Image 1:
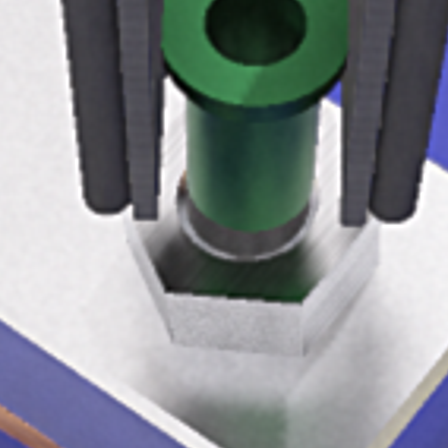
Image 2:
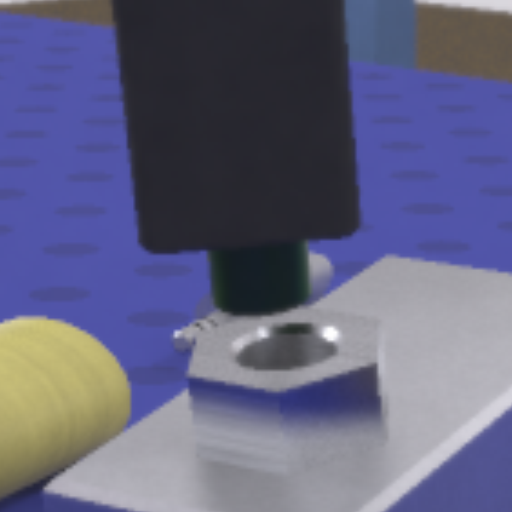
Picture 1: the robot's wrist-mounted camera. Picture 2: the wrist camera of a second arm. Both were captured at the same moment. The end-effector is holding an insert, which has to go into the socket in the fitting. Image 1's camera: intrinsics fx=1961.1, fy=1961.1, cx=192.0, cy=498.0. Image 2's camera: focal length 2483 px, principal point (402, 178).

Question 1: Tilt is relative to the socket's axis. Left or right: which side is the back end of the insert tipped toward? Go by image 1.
Right

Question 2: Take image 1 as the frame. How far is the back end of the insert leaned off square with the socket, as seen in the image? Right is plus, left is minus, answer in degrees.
4°

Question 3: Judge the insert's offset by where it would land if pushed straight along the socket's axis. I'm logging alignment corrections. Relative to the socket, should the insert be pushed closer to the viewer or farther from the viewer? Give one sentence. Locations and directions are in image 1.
It should be pushed farther from the viewer.

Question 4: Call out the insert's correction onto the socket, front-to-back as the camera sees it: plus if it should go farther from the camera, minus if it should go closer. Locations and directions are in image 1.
+1.8 mm

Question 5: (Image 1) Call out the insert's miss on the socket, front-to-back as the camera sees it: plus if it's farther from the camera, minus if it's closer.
-1.8 mm
